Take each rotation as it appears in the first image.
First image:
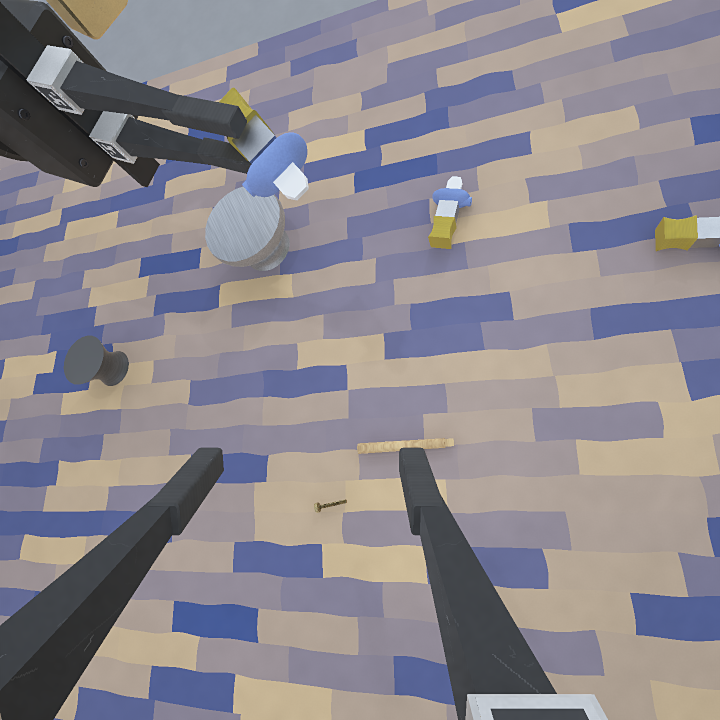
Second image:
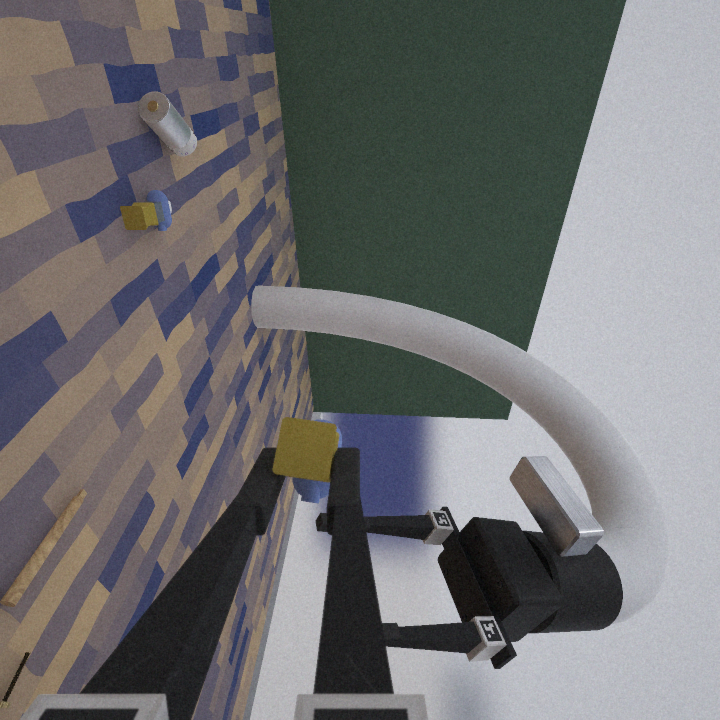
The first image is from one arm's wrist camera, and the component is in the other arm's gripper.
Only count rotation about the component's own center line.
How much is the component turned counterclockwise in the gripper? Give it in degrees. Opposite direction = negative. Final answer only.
8
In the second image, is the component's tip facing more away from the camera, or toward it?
away
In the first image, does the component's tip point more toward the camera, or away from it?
toward
